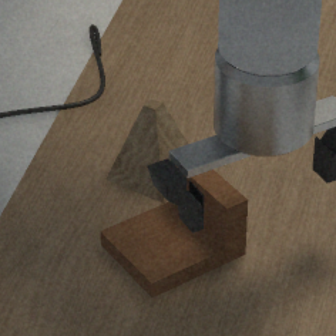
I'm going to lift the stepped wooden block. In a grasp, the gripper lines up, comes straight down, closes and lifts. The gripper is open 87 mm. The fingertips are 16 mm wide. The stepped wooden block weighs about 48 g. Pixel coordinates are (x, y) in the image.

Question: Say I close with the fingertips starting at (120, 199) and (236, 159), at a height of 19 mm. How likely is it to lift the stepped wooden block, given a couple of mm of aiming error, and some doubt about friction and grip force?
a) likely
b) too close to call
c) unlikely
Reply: b
